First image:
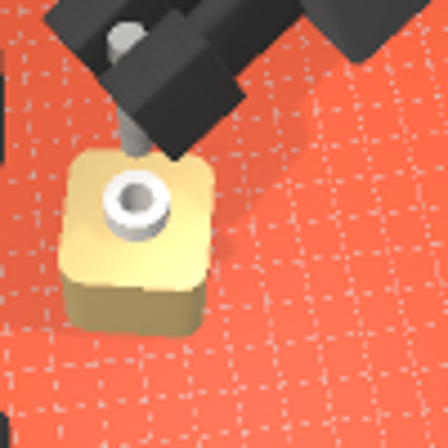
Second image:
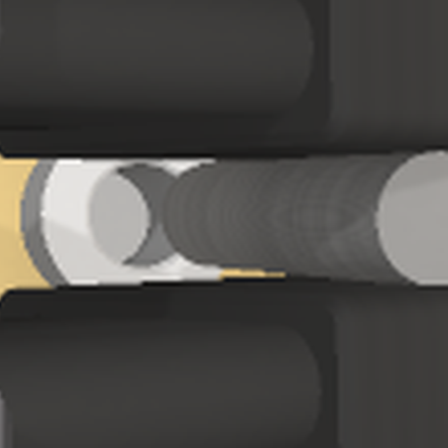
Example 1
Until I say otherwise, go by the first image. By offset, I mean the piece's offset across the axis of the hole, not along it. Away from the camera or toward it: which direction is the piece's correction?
Toward the camera.
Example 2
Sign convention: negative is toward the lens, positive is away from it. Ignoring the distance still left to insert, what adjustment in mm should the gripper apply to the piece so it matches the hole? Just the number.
-1
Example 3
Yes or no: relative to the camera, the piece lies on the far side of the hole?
Yes
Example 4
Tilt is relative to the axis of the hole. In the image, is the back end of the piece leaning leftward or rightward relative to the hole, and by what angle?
Leftward, 2°
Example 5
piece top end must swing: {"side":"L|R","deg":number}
{"side":"R","deg":2}
